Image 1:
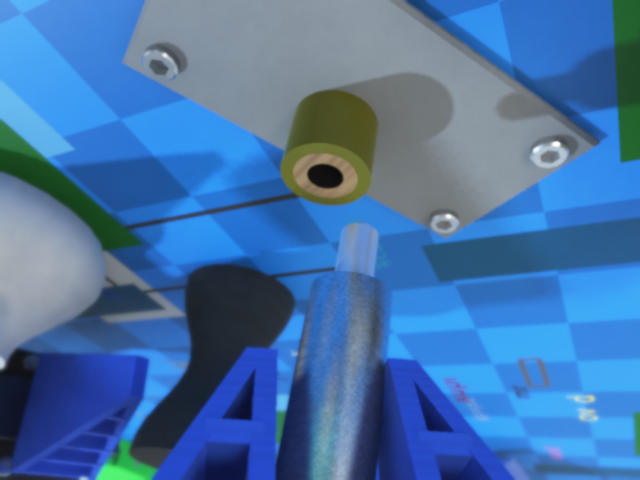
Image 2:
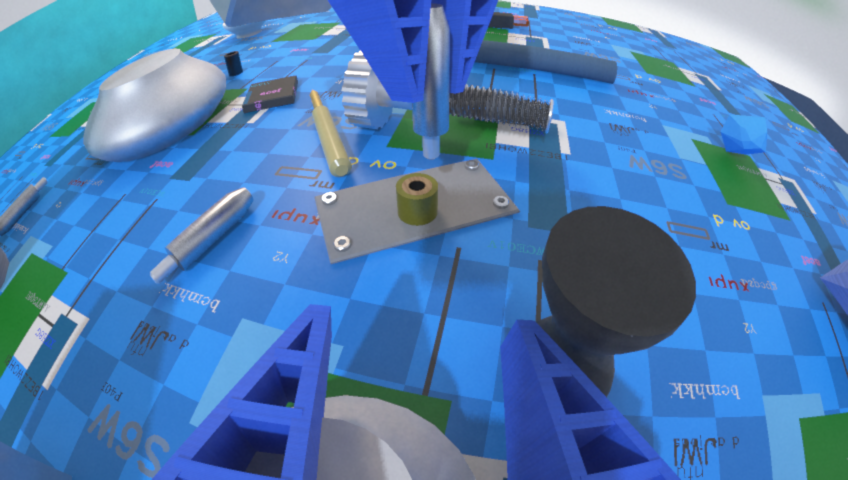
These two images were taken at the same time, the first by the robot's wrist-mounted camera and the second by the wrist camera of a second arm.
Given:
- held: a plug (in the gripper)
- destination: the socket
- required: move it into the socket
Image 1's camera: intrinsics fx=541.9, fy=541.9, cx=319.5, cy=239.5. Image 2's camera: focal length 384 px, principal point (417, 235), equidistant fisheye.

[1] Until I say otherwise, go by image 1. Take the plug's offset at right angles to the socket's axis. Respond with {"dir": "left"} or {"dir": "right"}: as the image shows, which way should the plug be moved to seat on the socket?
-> {"dir": "left"}
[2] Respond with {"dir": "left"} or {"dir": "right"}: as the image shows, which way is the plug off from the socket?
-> {"dir": "right"}
